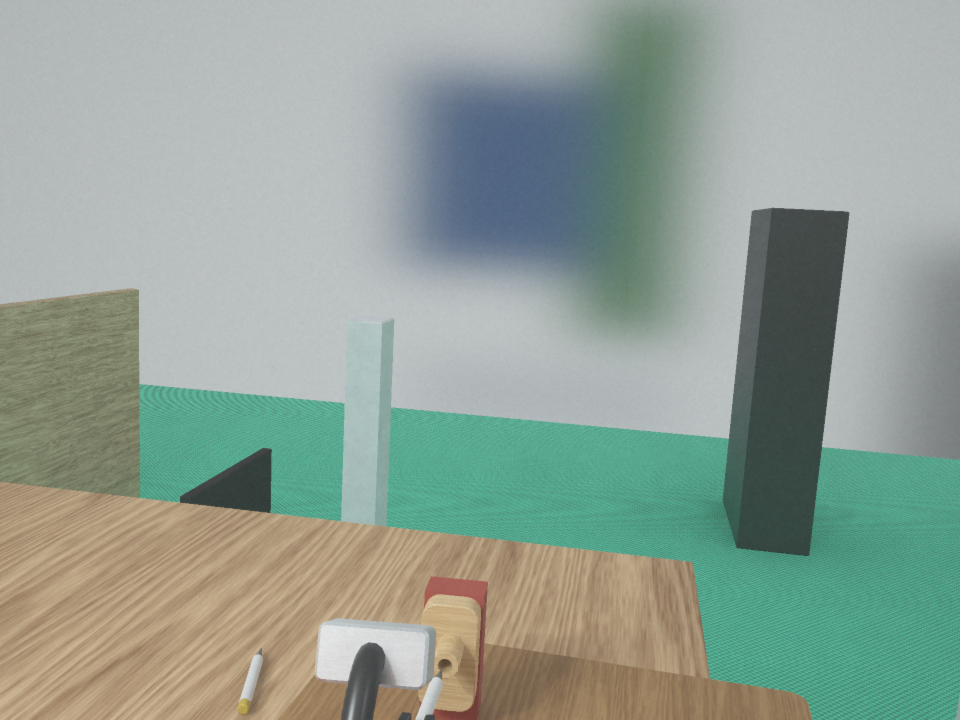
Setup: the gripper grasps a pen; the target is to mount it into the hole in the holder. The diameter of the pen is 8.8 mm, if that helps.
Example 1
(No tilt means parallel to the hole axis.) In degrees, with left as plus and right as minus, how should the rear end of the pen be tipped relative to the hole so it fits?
-1.6°
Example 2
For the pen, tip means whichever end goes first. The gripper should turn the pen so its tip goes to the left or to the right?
So the tip goes to the left.
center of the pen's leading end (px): [441, 669]
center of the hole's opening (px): [444, 665]
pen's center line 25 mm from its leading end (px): [435, 687]
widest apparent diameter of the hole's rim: 15 px
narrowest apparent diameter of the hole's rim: 13 px
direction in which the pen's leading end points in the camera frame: [0.13, -0.12, 0.98]
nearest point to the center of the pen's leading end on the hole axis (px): [443, 671]
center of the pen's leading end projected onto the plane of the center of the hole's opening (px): [443, 664]
